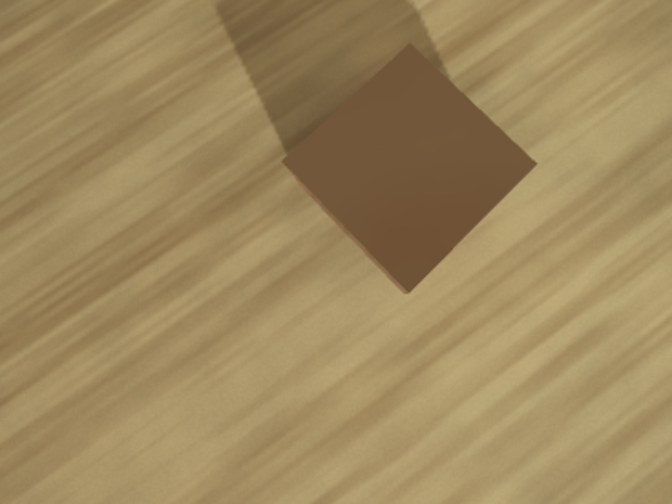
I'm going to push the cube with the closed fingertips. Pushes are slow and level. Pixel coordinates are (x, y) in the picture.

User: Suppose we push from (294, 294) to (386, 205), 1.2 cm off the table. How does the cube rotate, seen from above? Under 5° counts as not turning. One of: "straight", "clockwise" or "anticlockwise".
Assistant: straight
